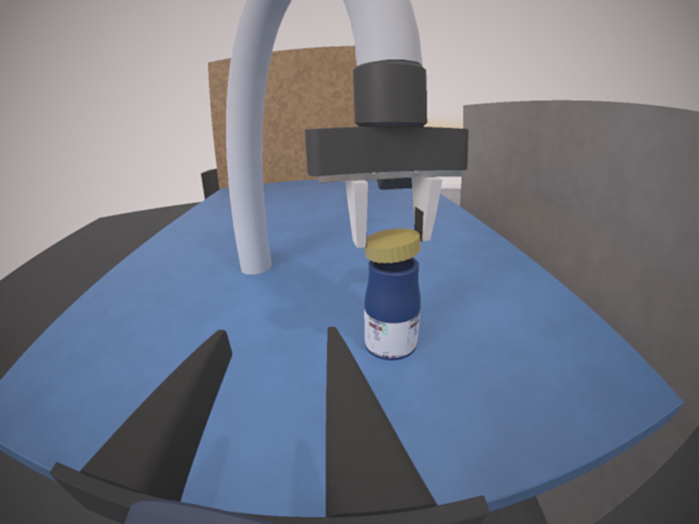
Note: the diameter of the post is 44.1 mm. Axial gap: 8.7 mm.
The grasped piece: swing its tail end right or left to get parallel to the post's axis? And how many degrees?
right, 8°
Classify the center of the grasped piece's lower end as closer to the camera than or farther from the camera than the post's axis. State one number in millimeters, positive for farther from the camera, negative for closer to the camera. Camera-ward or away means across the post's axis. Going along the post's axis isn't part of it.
6
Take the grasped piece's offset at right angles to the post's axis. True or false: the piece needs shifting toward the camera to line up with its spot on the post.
True
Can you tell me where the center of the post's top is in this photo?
(393, 262)
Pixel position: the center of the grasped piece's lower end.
(393, 250)
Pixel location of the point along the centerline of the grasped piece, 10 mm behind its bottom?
(391, 240)
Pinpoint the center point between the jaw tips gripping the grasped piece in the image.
(391, 241)
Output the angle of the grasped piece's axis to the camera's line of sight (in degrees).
68°
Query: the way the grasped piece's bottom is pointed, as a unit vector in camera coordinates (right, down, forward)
[0.18, 0.90, 0.39]
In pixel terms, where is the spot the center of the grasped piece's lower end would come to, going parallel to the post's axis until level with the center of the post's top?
(393, 260)
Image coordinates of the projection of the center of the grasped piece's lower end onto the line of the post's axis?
(394, 253)
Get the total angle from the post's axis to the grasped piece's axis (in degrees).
8°
